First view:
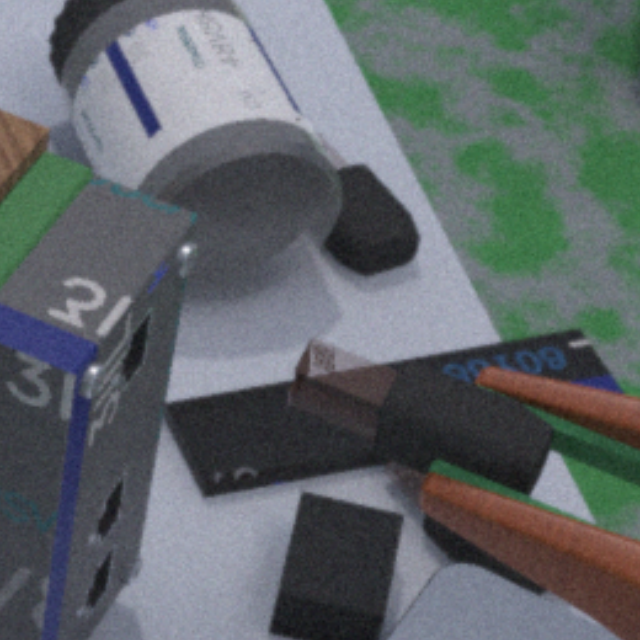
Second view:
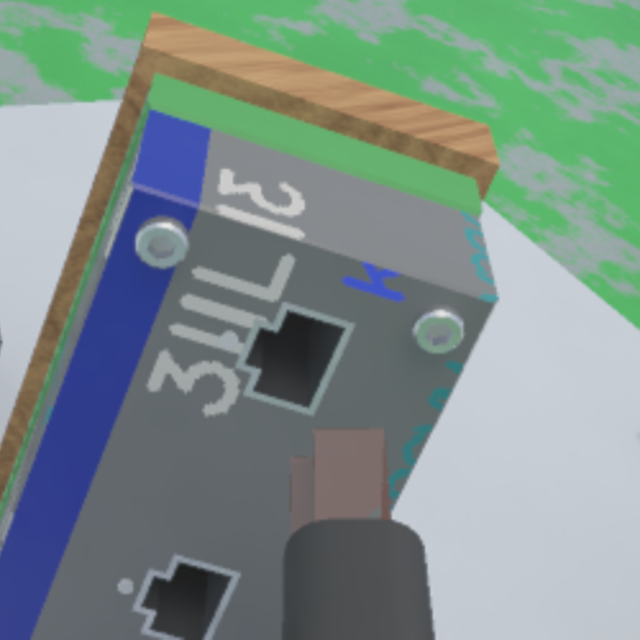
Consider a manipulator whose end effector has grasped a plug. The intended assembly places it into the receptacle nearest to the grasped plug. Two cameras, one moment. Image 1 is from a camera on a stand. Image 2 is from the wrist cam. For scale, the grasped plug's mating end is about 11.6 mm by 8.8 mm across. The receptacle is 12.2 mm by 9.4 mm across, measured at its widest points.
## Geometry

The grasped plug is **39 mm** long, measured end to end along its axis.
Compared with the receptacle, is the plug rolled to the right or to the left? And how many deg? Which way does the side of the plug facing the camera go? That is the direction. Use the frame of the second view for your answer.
Left, 20°
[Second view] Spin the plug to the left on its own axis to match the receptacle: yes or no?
No
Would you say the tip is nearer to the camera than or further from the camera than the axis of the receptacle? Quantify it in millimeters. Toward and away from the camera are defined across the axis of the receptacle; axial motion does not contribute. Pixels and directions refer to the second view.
Nearer, 6 mm
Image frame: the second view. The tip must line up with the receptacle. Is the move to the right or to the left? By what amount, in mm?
Left, 5 mm
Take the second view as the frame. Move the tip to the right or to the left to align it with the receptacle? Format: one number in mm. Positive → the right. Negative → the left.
-5
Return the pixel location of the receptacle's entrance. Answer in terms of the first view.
(137, 348)
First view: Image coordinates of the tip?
(302, 369)
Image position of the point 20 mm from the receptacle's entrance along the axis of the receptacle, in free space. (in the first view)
(248, 395)
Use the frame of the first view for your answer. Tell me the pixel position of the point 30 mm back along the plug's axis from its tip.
(482, 443)
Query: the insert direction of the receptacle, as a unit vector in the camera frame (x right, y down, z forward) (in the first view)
[-0.83, -0.38, 0.40]
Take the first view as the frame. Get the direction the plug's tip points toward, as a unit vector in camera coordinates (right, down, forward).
[-0.83, -0.38, 0.40]
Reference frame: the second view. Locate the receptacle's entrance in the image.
(298, 359)
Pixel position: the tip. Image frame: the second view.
(348, 476)
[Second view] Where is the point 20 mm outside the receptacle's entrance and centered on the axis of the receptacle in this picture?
(297, 478)
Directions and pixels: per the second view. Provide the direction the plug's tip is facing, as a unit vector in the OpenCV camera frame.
[-0.01, -0.38, 0.93]
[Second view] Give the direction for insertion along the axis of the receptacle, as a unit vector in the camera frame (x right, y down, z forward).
[-0.01, -0.38, 0.93]
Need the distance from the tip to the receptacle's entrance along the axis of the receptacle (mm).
27 mm
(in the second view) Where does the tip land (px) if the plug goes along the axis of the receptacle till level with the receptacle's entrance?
(340, 313)
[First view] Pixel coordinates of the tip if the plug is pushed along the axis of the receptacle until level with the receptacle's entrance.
(149, 307)
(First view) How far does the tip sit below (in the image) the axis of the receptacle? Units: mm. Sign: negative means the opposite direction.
-7
